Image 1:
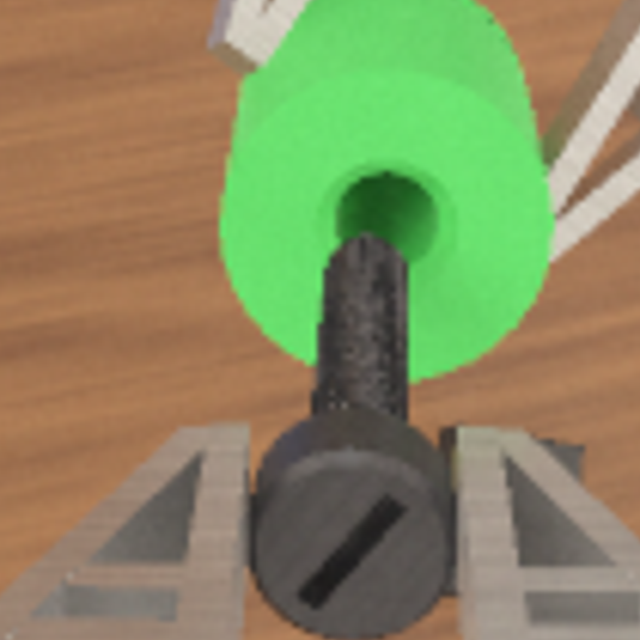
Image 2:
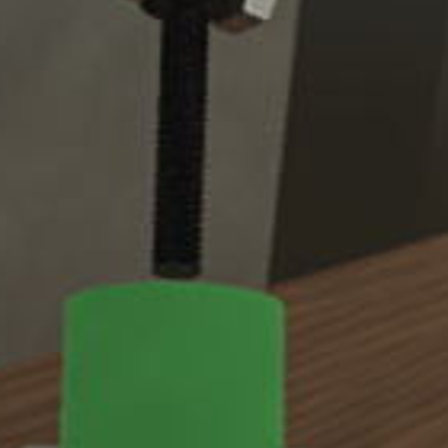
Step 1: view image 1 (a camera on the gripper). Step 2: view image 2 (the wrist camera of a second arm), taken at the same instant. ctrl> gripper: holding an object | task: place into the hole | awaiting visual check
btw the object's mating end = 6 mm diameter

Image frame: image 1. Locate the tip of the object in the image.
(366, 272)

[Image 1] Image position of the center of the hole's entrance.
(386, 228)

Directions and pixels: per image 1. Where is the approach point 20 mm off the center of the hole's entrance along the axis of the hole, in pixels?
(390, 344)

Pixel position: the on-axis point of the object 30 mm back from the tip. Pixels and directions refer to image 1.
(355, 472)

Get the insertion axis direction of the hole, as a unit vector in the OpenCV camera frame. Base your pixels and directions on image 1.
[0.01, -0.24, 0.97]

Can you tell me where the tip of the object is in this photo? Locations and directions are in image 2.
(176, 274)

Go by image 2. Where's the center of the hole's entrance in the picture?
(174, 306)

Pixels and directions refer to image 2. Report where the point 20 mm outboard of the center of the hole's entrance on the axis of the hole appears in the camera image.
(177, 135)

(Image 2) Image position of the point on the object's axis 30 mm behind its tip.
(185, 30)

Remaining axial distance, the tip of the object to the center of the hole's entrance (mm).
4 mm

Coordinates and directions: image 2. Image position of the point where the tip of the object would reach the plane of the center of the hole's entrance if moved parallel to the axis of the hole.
(175, 311)

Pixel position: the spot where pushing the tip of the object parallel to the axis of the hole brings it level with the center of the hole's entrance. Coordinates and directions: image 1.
(366, 250)

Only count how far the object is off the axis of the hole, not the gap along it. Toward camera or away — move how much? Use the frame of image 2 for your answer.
2 mm toward the camera.

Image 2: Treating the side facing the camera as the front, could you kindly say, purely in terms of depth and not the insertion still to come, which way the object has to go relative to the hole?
Toward the front

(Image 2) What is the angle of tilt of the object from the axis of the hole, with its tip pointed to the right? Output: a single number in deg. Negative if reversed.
-1

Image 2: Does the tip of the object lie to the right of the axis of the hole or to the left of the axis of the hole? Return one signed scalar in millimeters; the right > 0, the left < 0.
0

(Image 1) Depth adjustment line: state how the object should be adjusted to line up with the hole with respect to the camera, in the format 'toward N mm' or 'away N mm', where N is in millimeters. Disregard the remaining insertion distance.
toward 2 mm

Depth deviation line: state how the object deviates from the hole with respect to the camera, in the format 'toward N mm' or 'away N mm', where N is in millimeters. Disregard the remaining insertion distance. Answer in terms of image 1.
away 2 mm
